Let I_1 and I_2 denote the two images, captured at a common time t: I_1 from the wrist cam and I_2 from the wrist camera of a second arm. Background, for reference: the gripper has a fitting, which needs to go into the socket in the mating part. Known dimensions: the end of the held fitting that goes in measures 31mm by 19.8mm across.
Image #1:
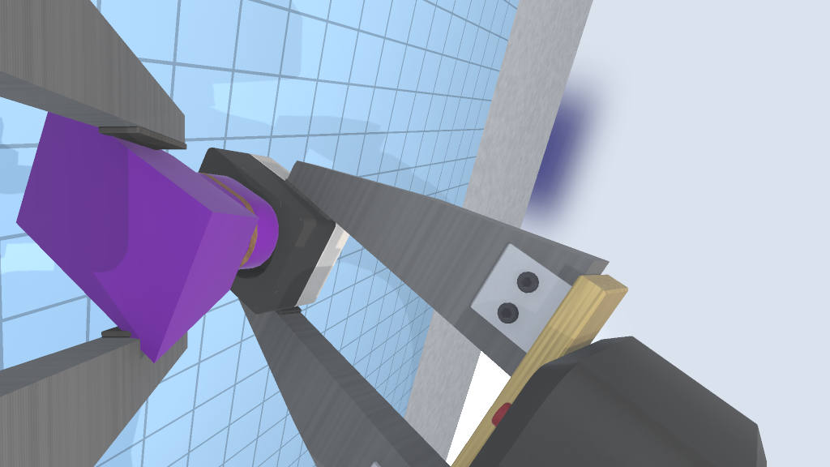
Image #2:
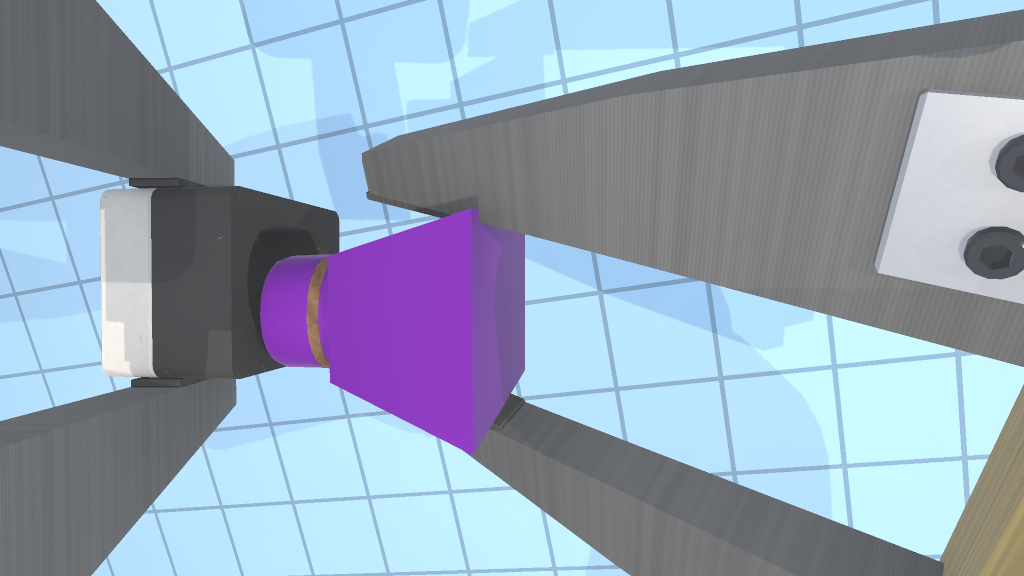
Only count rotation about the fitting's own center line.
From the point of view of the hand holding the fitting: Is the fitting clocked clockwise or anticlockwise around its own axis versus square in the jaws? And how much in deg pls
Clockwise, 29°

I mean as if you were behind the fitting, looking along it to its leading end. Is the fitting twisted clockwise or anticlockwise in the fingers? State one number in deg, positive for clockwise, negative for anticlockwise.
29
